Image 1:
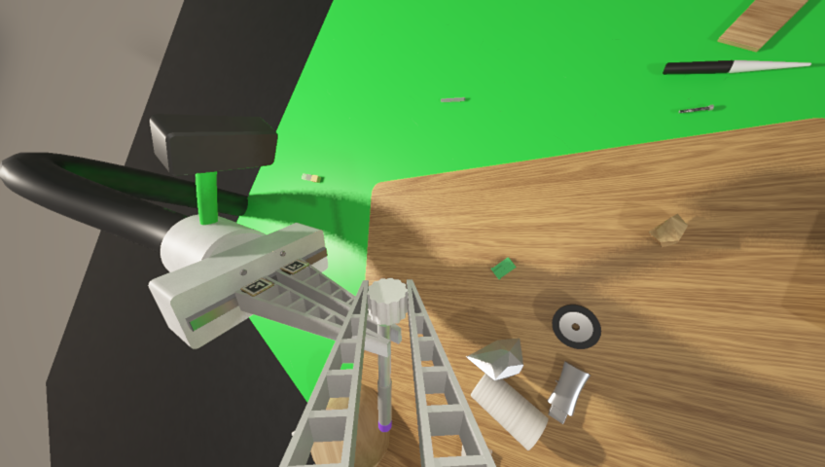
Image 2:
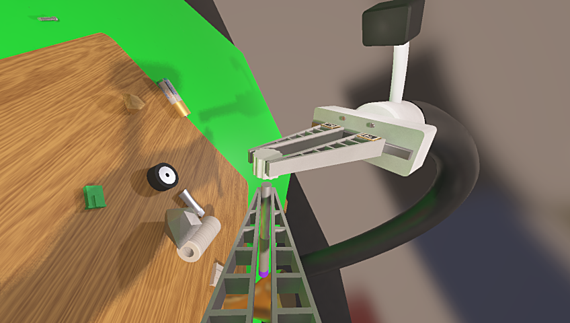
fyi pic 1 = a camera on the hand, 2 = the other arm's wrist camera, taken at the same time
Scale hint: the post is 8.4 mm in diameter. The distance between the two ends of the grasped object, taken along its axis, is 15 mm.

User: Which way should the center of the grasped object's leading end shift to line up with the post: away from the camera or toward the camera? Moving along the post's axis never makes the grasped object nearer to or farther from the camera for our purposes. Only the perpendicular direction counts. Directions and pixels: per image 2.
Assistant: toward
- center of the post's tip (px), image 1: (384, 321)
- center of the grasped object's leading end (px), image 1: (388, 311)
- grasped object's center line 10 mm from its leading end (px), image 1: (387, 297)
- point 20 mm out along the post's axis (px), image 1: (384, 294)
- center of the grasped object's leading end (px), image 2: (266, 171)
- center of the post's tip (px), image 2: (266, 184)
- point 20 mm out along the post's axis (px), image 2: (267, 161)
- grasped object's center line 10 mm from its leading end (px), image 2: (267, 160)
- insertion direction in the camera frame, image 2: [-0.06, 0.90, 0.43]
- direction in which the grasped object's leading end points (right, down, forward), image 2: [-0.09, 0.89, 0.45]
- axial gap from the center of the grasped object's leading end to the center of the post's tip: 9.5 mm
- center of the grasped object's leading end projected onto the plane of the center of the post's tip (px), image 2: (266, 182)
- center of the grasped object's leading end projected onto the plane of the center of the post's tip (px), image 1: (388, 323)
